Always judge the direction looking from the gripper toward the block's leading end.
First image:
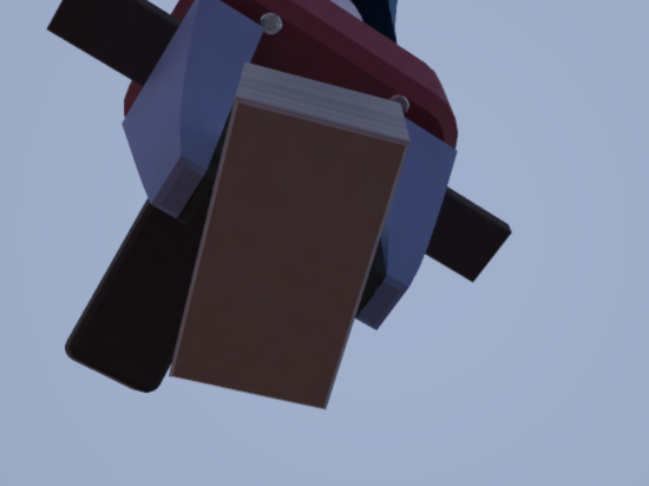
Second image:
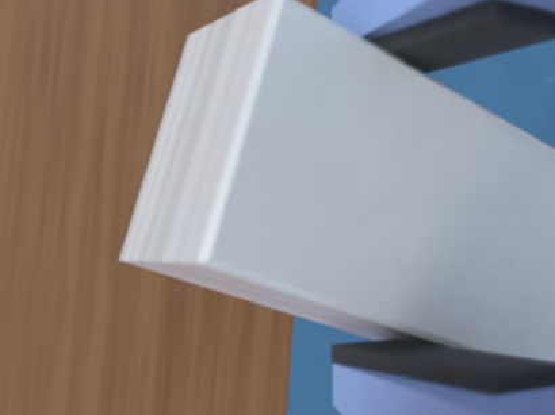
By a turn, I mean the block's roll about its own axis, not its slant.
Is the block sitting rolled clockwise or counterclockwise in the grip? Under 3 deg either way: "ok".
Clockwise
